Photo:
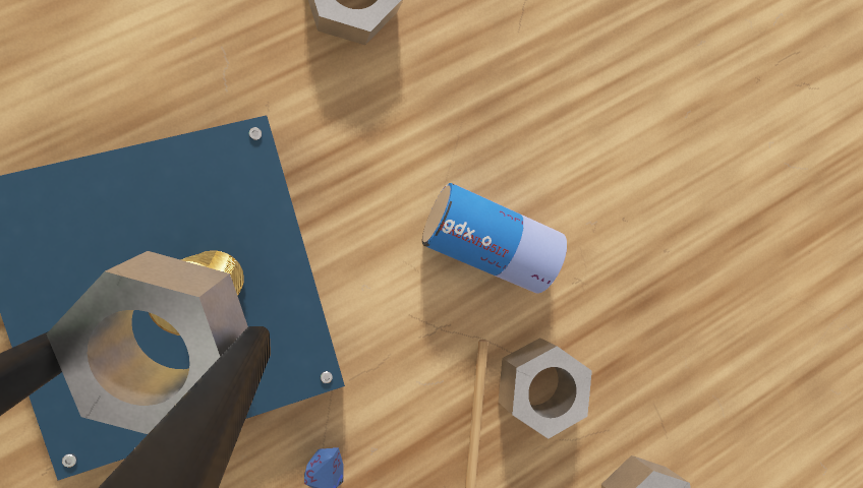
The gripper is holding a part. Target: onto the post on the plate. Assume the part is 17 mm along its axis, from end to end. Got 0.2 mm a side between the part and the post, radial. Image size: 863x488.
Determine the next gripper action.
Tilt the part's tail end 14 deg right and 11 deg up in the image, pivoting on its leading end. Shift the part 1.3 mm left and 4.2 mm up in the image. Then push it straight on.
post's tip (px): (185, 298)
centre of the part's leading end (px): (176, 327)
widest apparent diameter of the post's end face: 75 px
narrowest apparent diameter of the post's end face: 70 px
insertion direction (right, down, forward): [-0.22, -0.04, 0.97]
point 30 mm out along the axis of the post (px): (158, 317)
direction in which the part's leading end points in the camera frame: [0.02, -0.22, 0.97]

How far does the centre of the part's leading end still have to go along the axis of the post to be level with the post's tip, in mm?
Hard to tell from nearly end-on: probably 8 to 25 mm. A side view would help.
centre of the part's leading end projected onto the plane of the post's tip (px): (191, 314)
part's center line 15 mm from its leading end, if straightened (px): (161, 340)
